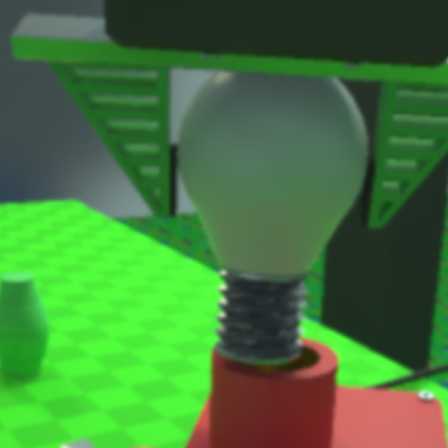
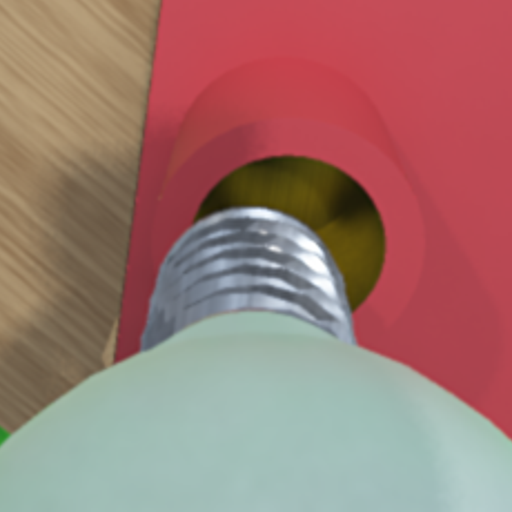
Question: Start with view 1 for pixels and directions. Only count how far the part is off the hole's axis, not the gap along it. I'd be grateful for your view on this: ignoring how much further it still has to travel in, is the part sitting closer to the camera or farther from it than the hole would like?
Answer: closer
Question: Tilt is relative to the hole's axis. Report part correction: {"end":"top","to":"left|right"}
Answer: {"end":"top","to":"left"}
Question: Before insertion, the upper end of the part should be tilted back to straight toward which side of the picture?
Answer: Left
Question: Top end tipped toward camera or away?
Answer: away
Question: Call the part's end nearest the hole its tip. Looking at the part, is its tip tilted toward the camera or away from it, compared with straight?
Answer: toward
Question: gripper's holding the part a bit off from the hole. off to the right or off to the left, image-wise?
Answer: to the left
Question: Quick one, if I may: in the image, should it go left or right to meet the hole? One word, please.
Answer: right
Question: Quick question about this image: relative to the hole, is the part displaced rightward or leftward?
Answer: It's displaced leftward.
